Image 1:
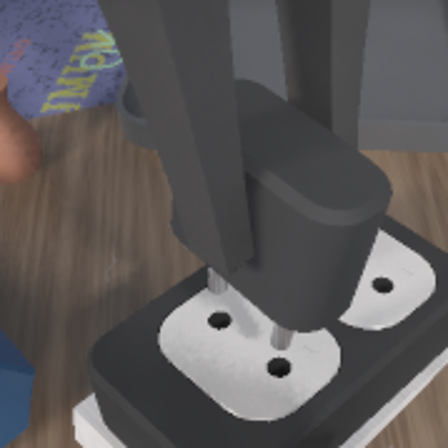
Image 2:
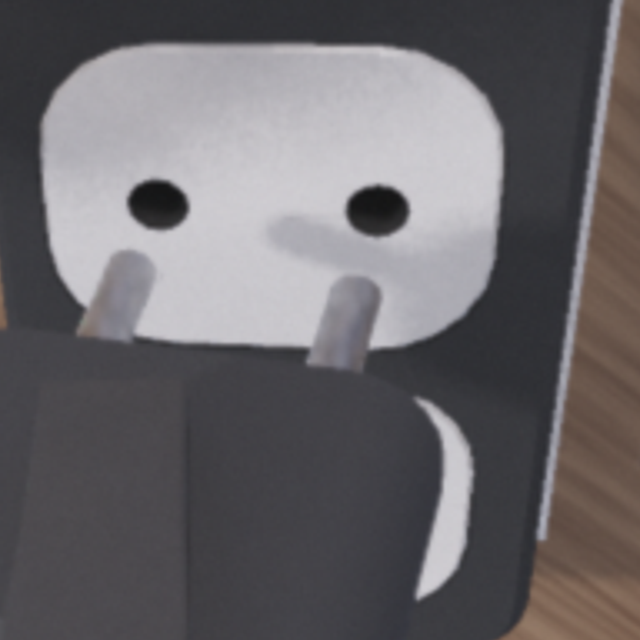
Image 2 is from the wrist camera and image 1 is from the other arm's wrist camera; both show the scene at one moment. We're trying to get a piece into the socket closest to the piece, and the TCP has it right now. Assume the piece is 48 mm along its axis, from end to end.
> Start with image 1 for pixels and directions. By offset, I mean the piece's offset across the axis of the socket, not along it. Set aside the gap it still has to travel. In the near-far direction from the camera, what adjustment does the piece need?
Move it farther from the camera.
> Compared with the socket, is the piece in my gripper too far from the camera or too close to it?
It's too close to the camera.
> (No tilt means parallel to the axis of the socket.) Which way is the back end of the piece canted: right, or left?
It's canted right.
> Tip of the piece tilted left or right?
Left
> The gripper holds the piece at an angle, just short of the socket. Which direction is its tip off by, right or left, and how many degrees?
Left, 7 degrees
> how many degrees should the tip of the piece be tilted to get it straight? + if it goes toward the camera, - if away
+4°
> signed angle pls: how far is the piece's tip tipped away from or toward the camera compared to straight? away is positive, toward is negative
+4°
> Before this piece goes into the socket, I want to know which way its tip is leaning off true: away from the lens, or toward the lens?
Away from the lens
